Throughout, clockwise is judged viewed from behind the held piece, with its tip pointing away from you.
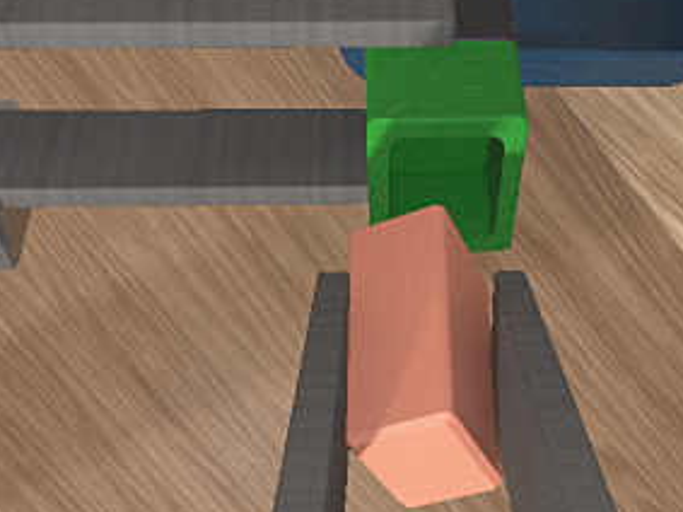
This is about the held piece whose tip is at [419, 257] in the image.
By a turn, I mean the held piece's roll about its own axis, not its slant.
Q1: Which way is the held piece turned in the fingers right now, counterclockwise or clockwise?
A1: Counterclockwise

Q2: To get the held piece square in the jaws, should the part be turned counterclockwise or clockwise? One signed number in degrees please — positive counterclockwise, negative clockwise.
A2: -25

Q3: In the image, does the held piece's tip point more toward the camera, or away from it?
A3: Away
